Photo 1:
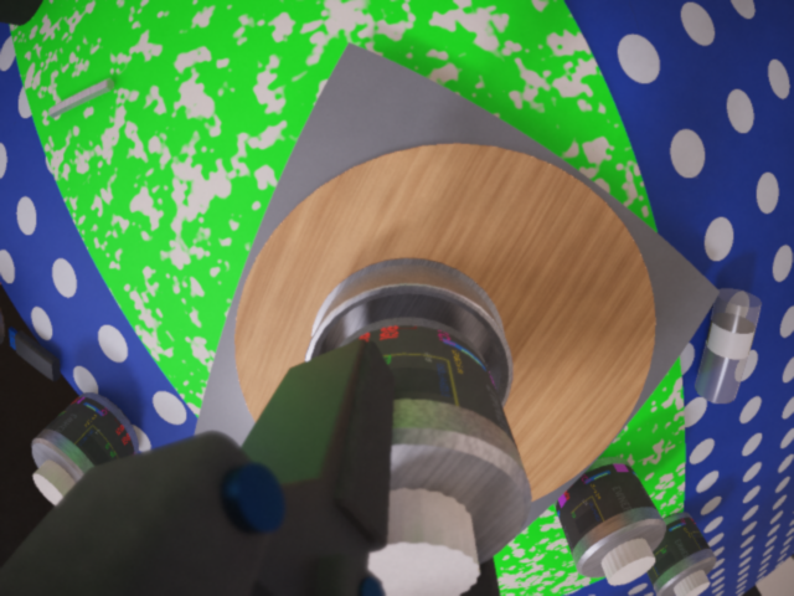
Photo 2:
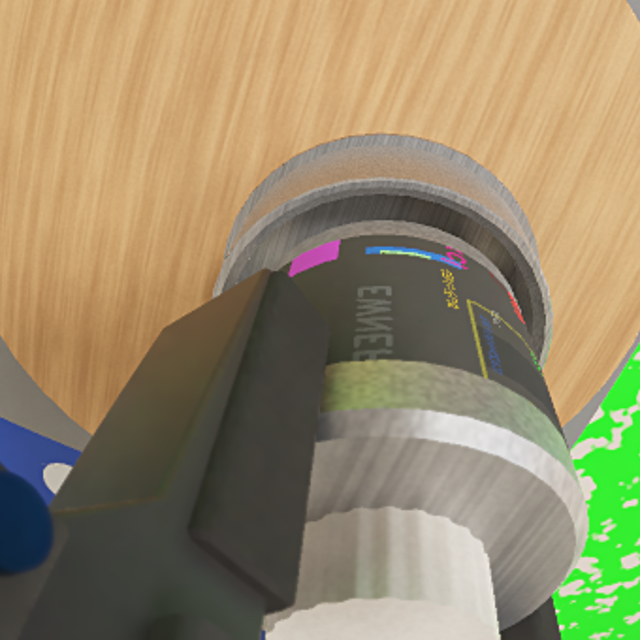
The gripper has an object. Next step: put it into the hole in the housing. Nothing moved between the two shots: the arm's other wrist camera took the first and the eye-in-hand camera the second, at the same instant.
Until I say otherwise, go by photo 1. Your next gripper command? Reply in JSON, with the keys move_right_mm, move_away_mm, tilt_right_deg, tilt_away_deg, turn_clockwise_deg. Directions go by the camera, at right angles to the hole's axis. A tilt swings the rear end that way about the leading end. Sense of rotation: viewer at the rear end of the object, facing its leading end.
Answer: {"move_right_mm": 0.6, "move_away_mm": -1.2, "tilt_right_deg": 0, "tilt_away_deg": 0, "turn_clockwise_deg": 0}
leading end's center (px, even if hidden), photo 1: (406, 391)
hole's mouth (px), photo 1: (408, 385)
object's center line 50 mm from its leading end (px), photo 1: (407, 525)
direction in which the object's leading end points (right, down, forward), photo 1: [0.01, -0.34, 0.94]
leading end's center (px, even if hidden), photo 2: (383, 342)
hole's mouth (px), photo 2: (381, 343)
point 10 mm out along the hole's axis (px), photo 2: (381, 375)
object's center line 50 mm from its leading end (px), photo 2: (382, 567)
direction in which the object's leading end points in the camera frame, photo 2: [0.01, -0.35, 0.94]
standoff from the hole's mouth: 1.3 mm
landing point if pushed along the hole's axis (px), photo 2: (383, 338)
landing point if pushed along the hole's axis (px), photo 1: (406, 389)
